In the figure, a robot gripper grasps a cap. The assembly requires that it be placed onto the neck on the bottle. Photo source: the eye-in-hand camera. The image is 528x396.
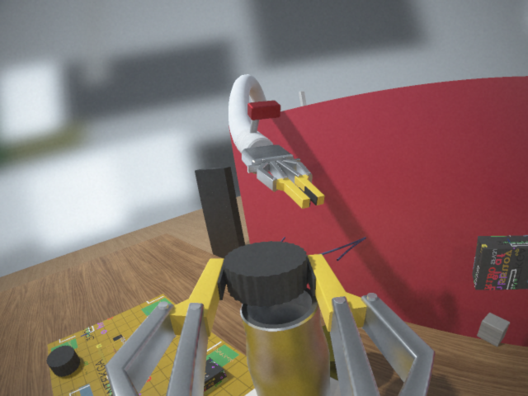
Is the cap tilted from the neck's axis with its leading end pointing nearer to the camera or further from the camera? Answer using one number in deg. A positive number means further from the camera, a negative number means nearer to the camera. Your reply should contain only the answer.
-0.4

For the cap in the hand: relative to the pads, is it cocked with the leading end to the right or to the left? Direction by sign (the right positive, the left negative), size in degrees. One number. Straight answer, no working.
2.8

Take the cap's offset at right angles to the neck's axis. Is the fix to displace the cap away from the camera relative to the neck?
No

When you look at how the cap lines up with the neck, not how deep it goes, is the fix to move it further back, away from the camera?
No

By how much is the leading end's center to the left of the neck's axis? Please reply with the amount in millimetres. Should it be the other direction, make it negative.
4.5

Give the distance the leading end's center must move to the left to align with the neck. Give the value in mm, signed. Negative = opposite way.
-4.5

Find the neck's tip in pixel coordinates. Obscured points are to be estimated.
[279, 303]

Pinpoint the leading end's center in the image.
[267, 283]

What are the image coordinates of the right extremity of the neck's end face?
[316, 296]

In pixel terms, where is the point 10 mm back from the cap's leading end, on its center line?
[266, 269]

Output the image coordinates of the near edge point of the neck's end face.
[284, 327]

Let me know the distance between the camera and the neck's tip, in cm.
14.5 cm

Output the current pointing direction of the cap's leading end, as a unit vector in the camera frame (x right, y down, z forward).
[0.09, 0.98, 0.20]

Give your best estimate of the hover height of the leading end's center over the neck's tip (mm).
1.9

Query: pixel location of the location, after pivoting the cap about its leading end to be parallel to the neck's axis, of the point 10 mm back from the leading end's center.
[264, 269]

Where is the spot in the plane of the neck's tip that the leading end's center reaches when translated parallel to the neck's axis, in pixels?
[268, 286]

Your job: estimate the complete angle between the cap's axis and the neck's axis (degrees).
4.1
